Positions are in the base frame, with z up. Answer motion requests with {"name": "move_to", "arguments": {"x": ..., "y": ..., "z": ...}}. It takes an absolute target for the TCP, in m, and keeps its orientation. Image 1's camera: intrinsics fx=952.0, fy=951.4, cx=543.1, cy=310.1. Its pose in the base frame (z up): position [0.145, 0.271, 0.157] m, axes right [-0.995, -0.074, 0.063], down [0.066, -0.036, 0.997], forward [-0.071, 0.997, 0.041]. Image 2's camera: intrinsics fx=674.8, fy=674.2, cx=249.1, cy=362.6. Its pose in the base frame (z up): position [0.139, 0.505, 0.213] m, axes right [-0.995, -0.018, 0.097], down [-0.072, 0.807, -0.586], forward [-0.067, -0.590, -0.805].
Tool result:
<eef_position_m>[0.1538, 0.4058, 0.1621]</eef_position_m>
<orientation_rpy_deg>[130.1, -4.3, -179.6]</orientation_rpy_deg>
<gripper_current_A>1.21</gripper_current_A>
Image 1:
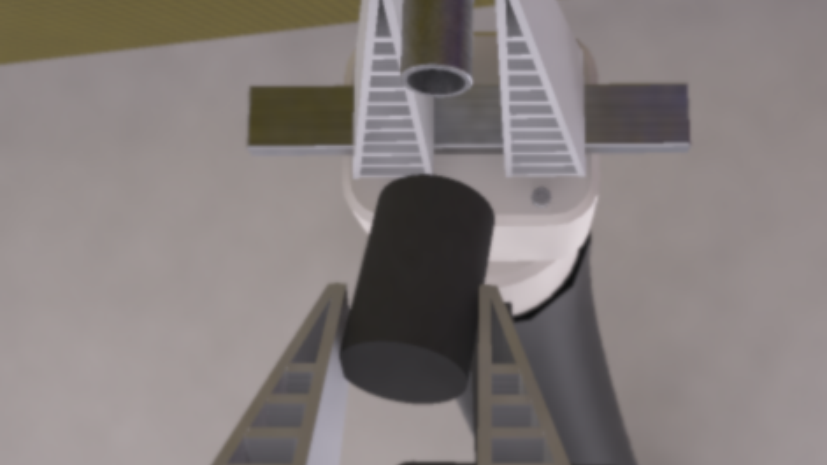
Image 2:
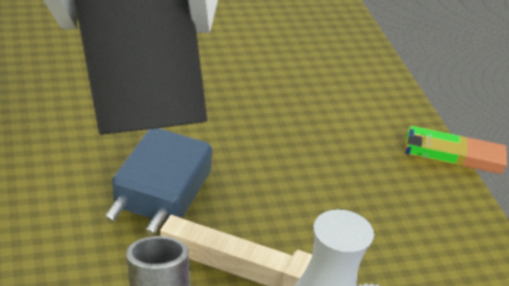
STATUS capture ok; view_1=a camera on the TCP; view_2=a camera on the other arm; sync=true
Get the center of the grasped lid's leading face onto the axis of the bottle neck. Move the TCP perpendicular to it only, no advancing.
{"name": "move_to", "arguments": {"x": 0.1545, "y": 0.4076, "z": 0.1625}}
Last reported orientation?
[130.1, -4.3, -179.6]
